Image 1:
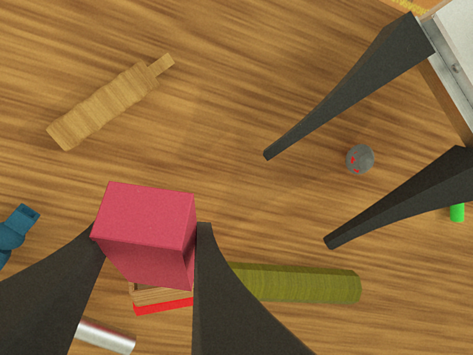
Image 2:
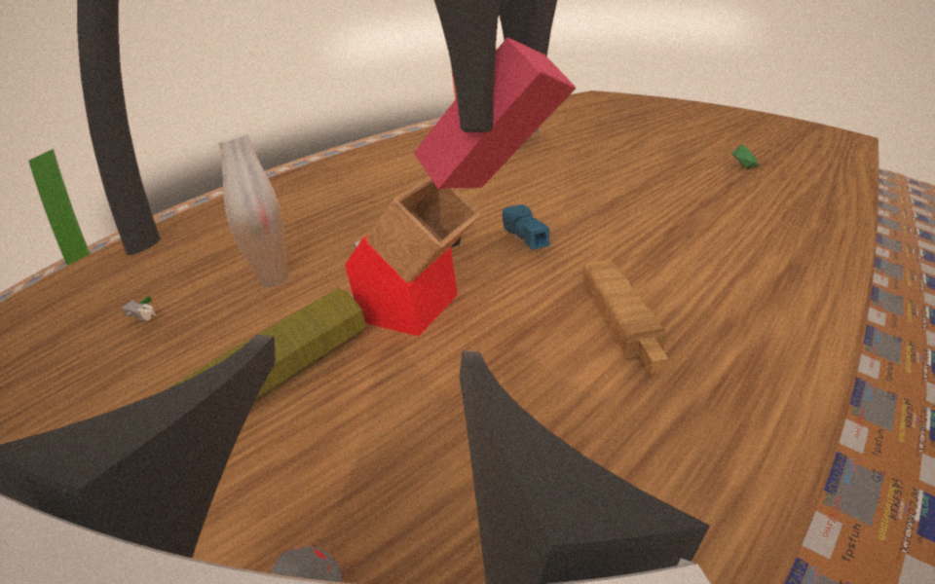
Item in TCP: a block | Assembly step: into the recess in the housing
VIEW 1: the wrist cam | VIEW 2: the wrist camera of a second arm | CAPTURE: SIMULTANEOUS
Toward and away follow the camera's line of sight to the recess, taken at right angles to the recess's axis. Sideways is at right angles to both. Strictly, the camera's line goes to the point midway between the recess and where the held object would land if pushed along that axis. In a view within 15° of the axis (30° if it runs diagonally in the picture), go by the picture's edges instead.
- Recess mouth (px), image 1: (165, 260)
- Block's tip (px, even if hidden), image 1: (165, 265)
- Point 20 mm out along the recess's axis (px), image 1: (164, 247)
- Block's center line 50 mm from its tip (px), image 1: (147, 224)
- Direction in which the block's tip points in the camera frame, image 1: [-0.06, 0.48, 0.87]
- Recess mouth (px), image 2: (440, 206)
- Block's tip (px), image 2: (448, 171)
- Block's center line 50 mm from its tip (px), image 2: (527, 80)
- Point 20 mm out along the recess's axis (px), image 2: (466, 176)
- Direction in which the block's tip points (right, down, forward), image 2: [-0.59, 0.54, 0.60]
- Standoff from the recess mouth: 15 mm
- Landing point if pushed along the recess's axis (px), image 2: (429, 195)
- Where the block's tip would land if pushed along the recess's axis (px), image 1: (166, 274)
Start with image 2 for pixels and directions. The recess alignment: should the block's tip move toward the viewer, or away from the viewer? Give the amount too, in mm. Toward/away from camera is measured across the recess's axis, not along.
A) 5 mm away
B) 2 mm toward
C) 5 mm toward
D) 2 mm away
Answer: B
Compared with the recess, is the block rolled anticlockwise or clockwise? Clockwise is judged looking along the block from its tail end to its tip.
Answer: Clockwise
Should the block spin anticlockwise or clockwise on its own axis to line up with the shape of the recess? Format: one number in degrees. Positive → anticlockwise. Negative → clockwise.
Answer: 20
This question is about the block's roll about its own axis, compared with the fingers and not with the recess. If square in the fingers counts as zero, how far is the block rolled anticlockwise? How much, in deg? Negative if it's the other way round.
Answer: -8
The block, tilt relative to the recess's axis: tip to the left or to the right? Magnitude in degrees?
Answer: Left, 1°
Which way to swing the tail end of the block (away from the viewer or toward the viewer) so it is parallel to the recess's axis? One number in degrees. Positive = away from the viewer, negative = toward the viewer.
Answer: -5
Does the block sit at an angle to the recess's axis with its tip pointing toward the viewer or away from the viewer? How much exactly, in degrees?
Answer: Toward, 5°
